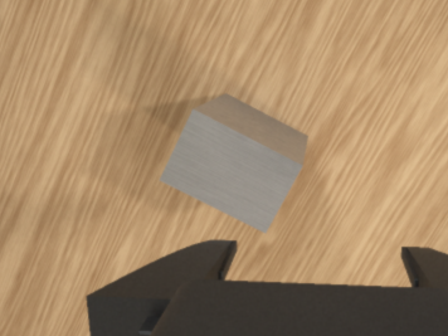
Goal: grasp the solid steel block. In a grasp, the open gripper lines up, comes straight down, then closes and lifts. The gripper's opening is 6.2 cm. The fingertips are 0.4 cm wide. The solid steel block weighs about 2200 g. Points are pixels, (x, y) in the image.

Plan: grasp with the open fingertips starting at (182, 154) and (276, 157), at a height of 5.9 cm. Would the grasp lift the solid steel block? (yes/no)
no
